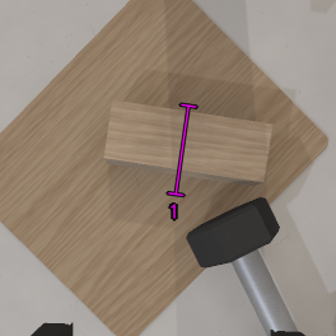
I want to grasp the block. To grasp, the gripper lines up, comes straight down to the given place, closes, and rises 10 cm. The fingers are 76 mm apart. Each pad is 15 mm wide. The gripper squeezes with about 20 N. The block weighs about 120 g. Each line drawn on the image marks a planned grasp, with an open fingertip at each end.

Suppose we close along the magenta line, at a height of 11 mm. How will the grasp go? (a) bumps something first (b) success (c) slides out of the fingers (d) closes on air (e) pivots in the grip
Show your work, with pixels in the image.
Open fingertips: (175, 194) and (188, 105)
Way in: clear.
The fingers overlap it by 23 mm from their tips.
Width at the pads: 46 mm
Once gripped, the pads press on it head-on.
Weight: about 120 g
Center of mass: (186, 145), 3 mm horizontally from the middle of where it's gripped
The pads can hold that.
Answer: b
